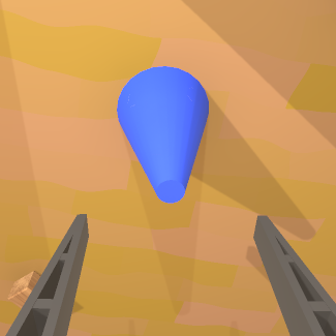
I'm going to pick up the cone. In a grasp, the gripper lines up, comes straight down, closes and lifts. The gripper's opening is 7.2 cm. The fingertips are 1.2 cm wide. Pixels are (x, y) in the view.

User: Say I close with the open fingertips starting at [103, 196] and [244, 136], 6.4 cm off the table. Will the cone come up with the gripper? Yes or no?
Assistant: Yes
